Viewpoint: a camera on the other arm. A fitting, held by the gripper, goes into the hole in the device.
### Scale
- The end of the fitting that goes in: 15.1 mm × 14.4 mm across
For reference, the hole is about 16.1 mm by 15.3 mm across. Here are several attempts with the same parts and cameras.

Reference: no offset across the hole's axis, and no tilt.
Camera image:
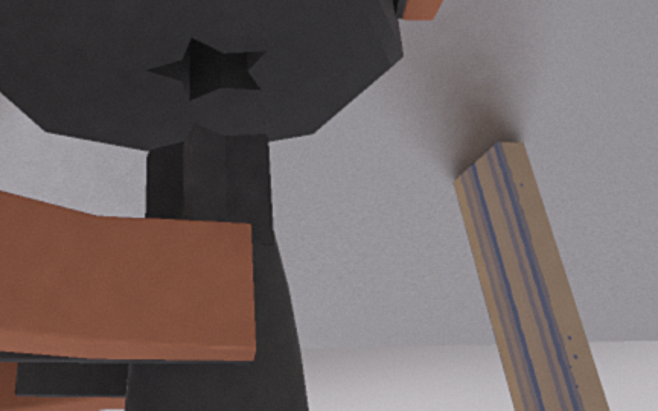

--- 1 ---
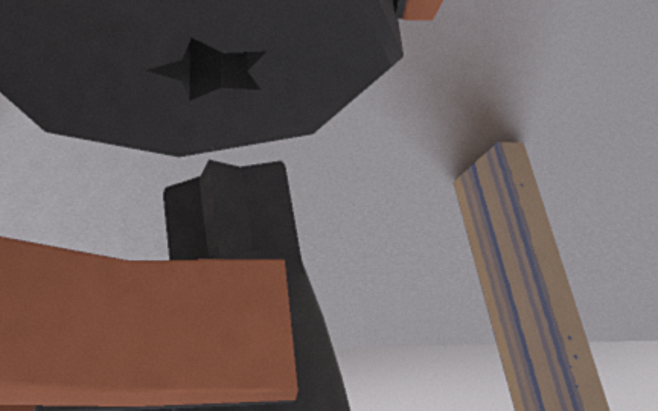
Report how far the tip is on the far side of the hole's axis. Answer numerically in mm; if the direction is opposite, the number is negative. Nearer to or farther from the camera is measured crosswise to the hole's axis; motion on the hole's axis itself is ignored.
0
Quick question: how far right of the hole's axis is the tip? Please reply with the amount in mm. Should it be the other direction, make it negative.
2
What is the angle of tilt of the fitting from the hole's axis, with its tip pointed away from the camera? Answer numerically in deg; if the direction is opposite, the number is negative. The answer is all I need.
-3
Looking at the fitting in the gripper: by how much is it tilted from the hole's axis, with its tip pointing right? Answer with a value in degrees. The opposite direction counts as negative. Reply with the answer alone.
-6
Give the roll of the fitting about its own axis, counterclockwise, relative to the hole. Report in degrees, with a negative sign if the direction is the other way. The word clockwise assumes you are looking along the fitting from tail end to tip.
2

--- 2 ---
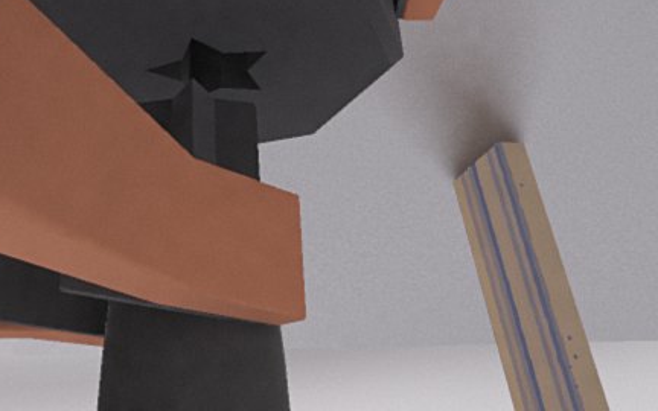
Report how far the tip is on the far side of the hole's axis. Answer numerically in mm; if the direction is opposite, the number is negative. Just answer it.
-1
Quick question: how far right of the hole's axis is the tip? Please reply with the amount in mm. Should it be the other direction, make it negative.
-2
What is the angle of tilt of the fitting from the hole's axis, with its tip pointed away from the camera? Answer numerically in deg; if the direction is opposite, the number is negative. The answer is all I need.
6
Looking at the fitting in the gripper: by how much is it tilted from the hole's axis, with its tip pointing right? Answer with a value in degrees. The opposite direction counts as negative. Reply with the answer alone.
0
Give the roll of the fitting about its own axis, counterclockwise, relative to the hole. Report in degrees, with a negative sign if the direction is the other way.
-16

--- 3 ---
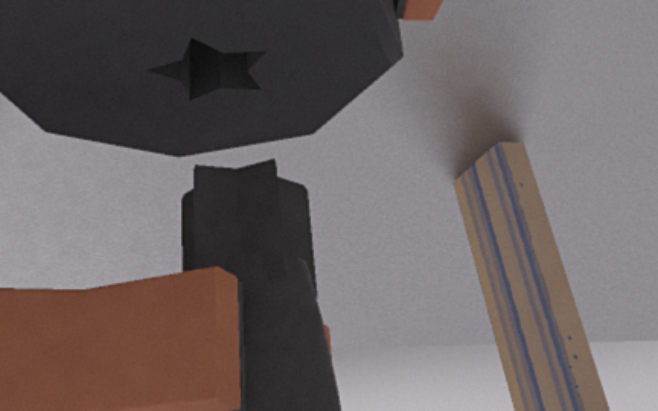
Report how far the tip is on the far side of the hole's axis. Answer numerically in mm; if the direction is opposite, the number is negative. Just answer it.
-1
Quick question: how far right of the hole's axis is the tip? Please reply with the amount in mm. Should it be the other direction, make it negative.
3
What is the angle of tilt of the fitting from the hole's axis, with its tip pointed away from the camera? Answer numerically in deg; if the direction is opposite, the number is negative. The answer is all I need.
-2
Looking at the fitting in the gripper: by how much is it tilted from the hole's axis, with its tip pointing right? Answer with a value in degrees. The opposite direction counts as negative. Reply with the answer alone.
-1
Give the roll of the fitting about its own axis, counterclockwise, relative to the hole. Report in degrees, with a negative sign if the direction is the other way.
28

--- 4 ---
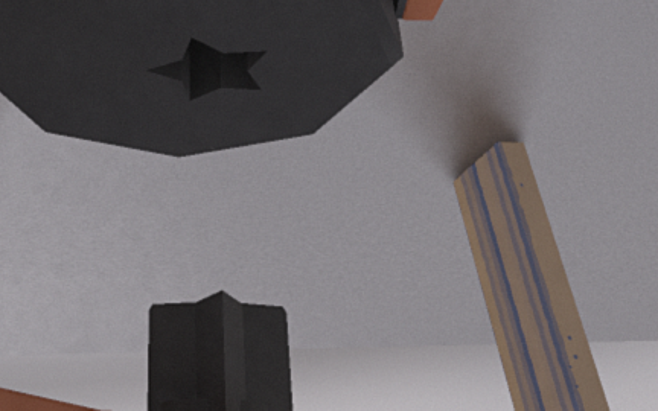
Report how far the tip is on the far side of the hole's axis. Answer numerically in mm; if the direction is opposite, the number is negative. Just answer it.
2
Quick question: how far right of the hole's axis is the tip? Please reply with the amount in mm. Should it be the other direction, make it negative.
0
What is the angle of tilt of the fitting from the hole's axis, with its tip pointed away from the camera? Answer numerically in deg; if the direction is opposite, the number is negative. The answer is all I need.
0
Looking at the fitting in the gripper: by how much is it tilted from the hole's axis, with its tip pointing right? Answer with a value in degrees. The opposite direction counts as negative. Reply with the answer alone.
0
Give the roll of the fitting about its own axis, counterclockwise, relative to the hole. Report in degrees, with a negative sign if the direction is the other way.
-21

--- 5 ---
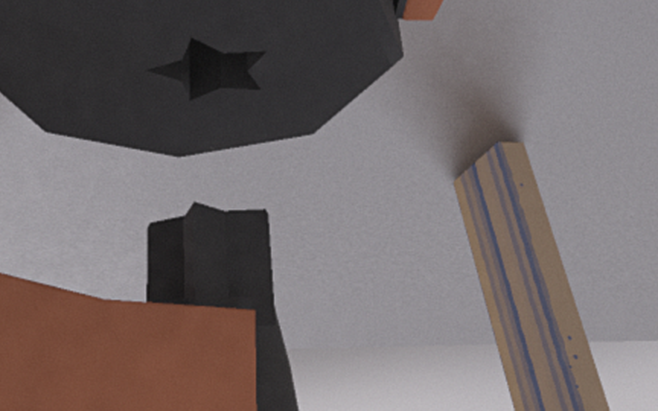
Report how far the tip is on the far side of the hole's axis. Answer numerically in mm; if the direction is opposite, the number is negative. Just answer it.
6
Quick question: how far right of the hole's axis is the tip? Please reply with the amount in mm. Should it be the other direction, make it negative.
0
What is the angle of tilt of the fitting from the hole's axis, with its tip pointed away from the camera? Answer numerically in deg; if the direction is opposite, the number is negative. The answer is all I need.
-3
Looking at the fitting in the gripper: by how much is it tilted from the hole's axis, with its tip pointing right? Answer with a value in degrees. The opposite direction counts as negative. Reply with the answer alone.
-1
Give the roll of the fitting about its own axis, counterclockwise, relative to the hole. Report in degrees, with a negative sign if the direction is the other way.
0
